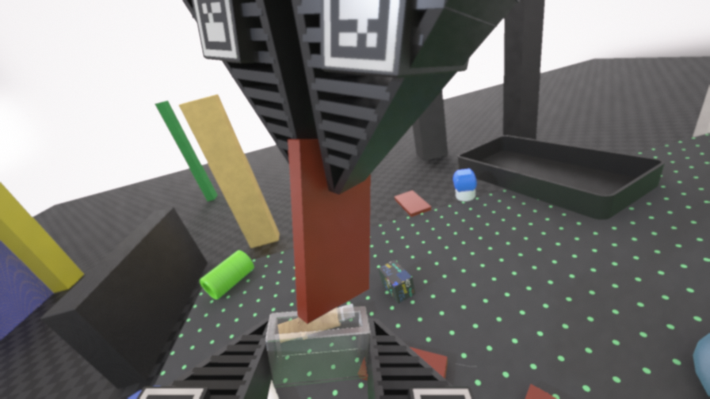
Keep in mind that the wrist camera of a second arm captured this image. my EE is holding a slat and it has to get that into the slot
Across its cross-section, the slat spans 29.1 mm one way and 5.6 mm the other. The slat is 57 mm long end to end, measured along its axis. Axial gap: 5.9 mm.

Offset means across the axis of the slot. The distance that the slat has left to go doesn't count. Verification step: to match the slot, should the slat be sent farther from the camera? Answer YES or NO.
NO
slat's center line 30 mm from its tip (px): (334,222)
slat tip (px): (336,302)
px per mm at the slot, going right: 2.8
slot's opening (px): (319,322)
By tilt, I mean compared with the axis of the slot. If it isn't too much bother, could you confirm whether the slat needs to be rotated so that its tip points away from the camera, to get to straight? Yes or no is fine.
Yes
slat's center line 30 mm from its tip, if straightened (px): (336,231)
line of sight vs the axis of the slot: 40 deg
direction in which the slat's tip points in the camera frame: [0.00, 0.97, 0.23]
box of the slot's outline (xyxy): [274, 311, 362, 333]
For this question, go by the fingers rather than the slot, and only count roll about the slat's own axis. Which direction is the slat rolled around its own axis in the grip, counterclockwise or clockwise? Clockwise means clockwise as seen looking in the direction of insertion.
clockwise
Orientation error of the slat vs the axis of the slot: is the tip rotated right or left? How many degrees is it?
0 deg
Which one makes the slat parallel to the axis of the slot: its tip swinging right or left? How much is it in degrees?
0 deg
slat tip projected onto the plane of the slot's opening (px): (336,313)
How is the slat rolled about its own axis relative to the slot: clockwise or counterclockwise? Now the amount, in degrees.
counterclockwise, 38 deg
